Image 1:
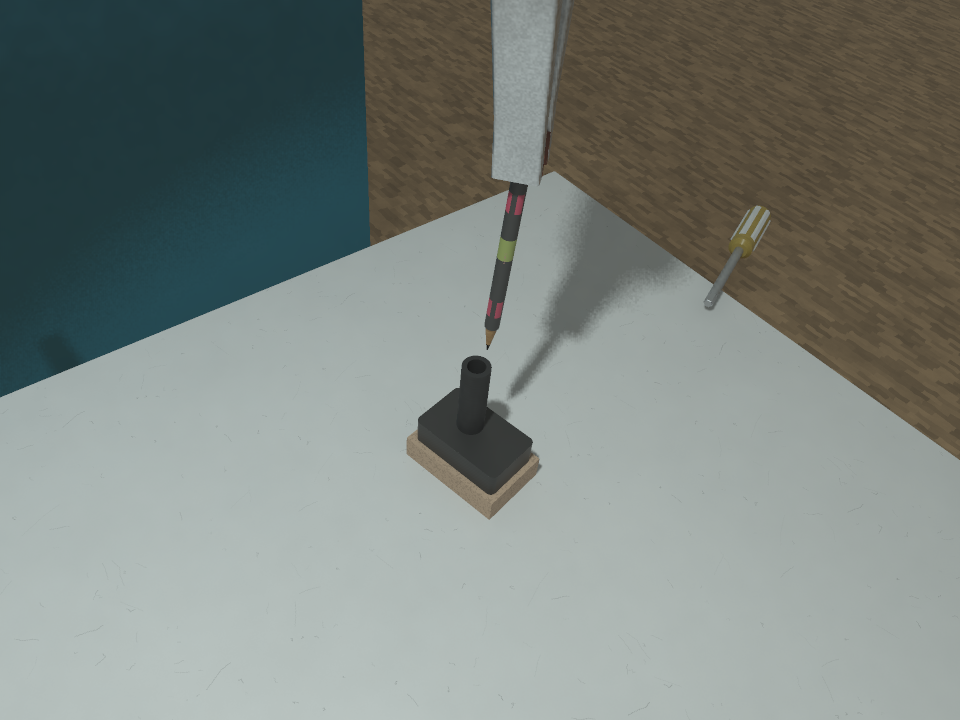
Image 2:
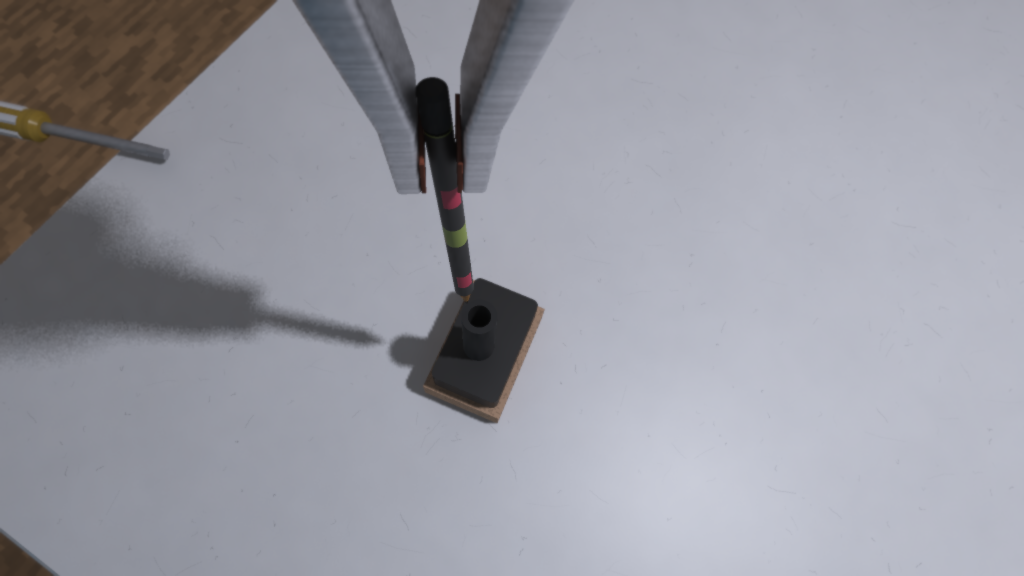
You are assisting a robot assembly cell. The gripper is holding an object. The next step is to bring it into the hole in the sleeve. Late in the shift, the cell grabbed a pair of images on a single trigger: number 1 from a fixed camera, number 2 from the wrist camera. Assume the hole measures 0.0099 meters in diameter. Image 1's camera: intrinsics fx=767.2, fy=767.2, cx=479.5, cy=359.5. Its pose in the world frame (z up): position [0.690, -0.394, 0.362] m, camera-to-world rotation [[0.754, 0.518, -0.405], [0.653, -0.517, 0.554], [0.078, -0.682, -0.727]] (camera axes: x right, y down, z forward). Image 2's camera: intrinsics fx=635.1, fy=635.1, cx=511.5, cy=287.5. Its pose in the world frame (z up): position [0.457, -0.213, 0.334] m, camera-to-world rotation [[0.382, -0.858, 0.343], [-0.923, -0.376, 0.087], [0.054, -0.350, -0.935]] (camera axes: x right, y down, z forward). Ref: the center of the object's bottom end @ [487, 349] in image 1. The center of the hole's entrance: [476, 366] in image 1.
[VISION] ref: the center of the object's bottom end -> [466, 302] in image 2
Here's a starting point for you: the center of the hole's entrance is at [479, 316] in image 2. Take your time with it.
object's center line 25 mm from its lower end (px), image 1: [494, 312]
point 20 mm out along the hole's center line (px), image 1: [479, 338]
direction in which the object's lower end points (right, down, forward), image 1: [-0.13, 0.70, 0.70]
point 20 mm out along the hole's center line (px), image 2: [479, 300]
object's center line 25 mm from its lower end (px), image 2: [462, 278]
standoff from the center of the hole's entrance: 8.5 mm
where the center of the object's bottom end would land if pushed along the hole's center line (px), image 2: [466, 309]
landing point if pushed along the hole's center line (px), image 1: [485, 361]
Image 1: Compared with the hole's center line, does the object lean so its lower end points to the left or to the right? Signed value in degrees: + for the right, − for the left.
-3
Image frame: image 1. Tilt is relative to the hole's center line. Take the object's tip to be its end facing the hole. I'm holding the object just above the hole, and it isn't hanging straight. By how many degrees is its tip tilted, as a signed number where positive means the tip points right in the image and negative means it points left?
-3°
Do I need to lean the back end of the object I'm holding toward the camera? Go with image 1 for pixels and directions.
Yes.
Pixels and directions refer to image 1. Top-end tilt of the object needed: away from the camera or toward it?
The top end needs tilting 2° toward the camera.
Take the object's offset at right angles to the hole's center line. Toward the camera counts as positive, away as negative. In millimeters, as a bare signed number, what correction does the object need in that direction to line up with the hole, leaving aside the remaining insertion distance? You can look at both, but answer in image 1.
4.5
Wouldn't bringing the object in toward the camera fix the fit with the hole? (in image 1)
Yes
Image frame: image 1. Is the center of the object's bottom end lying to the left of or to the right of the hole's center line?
right
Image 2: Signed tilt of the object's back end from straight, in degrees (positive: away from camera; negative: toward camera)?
+2°
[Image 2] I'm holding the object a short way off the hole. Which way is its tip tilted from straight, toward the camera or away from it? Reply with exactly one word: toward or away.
toward
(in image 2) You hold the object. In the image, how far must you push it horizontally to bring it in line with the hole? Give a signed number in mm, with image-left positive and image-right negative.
-5.3 mm
